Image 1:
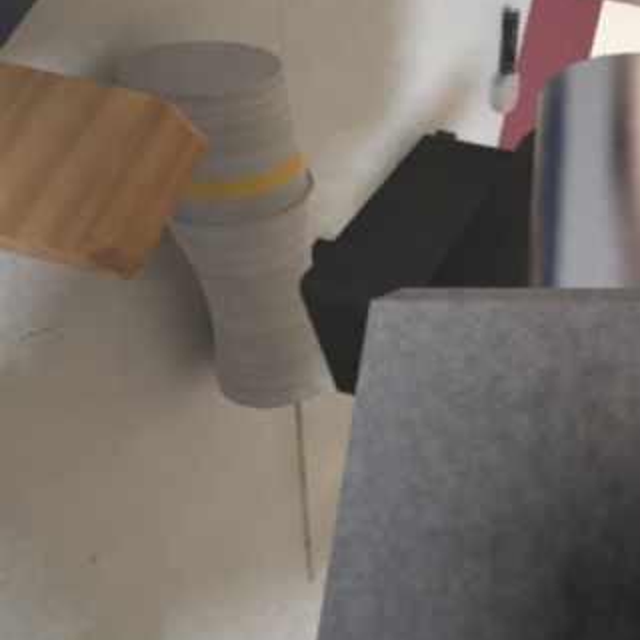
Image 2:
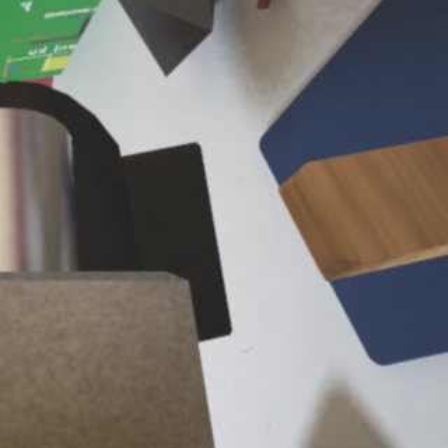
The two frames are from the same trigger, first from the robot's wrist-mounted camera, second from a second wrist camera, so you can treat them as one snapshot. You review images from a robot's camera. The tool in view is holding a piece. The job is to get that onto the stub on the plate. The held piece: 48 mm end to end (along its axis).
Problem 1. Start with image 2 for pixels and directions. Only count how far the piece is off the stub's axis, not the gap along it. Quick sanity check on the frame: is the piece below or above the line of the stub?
Above
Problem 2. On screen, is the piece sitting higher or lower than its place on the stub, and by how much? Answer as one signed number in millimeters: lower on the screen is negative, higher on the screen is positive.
+2 mm
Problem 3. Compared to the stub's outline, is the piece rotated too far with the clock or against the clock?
with
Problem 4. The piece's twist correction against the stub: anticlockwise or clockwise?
The twist correction is anticlockwise.
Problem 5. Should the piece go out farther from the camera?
Yes
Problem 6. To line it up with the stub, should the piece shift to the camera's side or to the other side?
the other side
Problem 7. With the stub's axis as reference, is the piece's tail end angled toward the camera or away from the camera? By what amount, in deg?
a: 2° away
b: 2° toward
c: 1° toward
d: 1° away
a
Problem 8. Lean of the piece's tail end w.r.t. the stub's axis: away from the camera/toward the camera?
away
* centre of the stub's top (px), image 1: (162, 193)
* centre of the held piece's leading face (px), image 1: (384, 255)
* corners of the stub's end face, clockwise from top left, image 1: (182, 122), (207, 147), (143, 264), (110, 246)
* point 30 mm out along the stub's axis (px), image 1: (388, 245)
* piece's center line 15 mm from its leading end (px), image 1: (493, 278)
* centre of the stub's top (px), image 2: (307, 224)
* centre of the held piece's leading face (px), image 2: (187, 240)
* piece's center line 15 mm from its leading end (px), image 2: (107, 256)
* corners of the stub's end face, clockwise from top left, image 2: (279, 193), (296, 178), (340, 259), (319, 270)
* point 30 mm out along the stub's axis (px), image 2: (165, 253)
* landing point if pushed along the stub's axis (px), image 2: (324, 212)
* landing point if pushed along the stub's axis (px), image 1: (186, 210)
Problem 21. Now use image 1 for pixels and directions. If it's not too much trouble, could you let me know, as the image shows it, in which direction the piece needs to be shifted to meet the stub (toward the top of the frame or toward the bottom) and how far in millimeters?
Toward the top of the frame, 1 mm
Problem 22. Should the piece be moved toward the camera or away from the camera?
toward the camera
